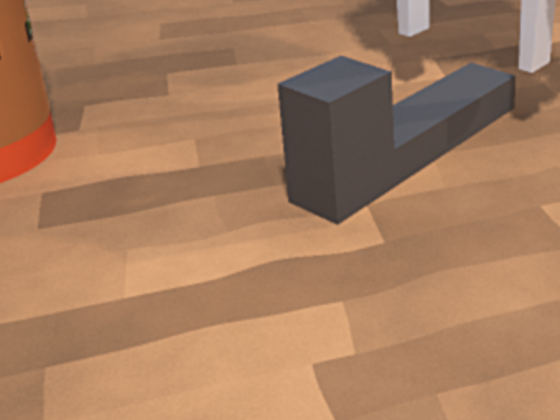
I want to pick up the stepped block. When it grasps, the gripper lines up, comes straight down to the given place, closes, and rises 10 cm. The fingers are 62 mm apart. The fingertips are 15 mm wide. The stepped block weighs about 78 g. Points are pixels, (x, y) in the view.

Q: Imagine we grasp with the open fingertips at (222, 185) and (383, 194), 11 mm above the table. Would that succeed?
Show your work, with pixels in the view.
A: Way in: clear.
The fingers overlap it by 40 mm from their tips.
They meet a corner or a slope.
That's too steep for friction to hold.
Answer: No
